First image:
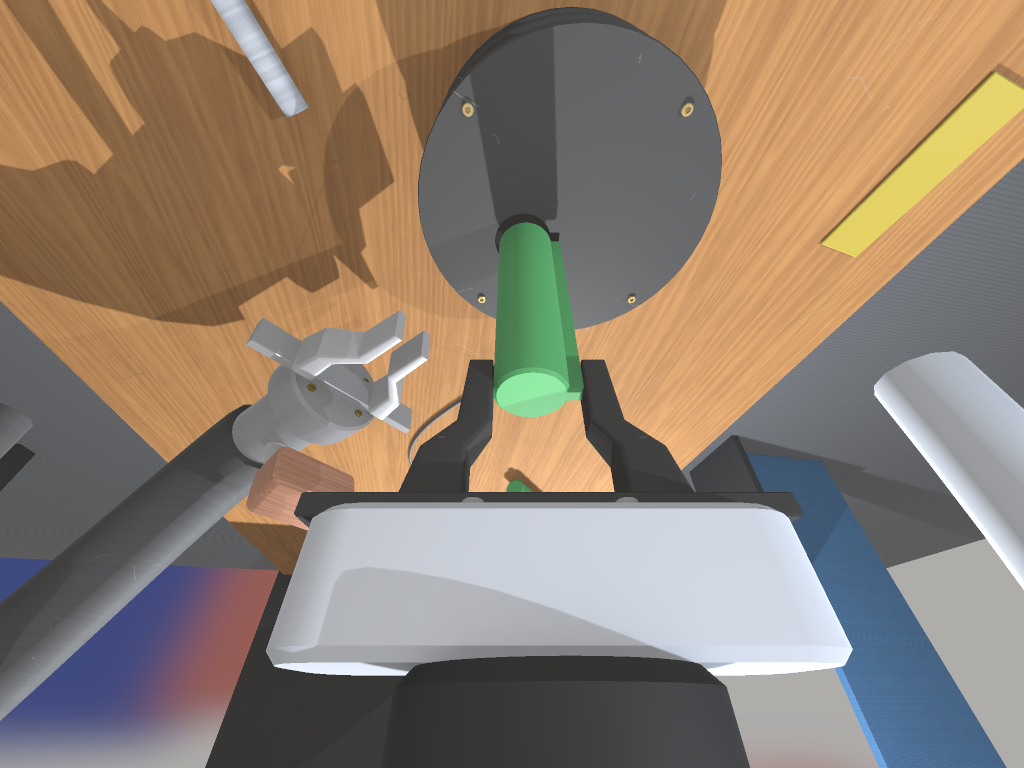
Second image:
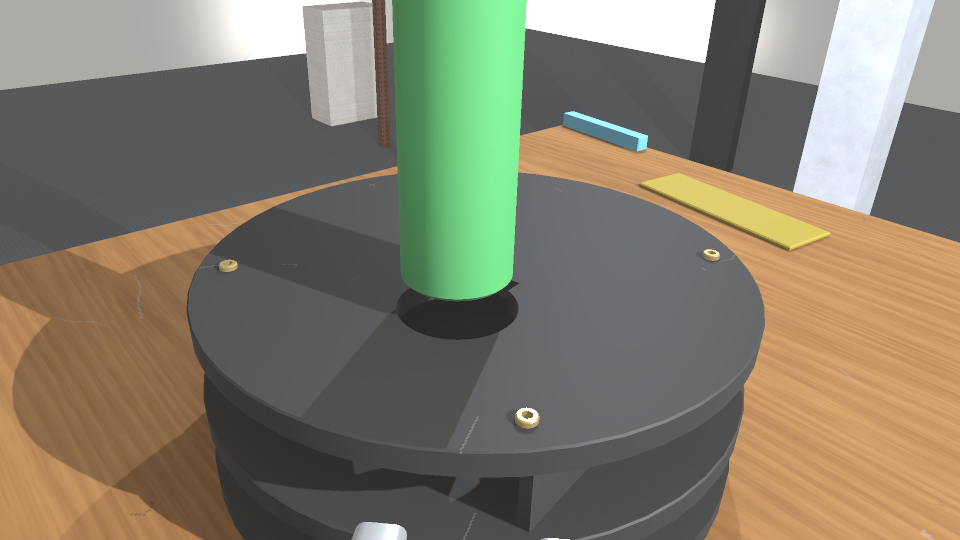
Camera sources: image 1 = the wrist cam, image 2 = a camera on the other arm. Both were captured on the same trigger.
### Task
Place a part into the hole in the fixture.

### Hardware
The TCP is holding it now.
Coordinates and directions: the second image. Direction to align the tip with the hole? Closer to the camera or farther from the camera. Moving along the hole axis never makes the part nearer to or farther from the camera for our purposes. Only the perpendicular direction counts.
Closer

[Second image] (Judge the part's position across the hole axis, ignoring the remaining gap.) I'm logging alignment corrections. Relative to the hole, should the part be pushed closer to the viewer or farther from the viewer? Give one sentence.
It should be pushed closer to the viewer.

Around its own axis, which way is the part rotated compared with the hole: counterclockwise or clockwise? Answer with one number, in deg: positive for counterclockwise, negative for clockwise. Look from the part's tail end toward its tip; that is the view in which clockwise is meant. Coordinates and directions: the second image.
0
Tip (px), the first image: [525, 246]
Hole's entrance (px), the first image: [522, 241]
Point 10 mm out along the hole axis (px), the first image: [523, 251]
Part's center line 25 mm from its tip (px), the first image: [526, 275]
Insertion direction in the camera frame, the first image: [0.00, -0.76, 0.65]
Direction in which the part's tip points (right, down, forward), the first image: [0.00, -0.76, 0.65]
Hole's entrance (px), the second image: [457, 305]
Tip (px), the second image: [456, 275]
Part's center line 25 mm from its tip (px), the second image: [457, 170]
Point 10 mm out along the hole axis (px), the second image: [457, 267]
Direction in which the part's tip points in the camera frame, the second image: [-0.03, 0.89, 0.46]
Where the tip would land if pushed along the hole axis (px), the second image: [456, 302]
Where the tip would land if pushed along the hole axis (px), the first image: [524, 239]

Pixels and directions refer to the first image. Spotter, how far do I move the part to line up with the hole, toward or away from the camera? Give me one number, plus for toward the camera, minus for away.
-1.0 mm

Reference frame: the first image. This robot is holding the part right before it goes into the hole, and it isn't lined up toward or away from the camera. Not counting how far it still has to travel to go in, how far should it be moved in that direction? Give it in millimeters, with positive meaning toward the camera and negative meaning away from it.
-1.0 mm
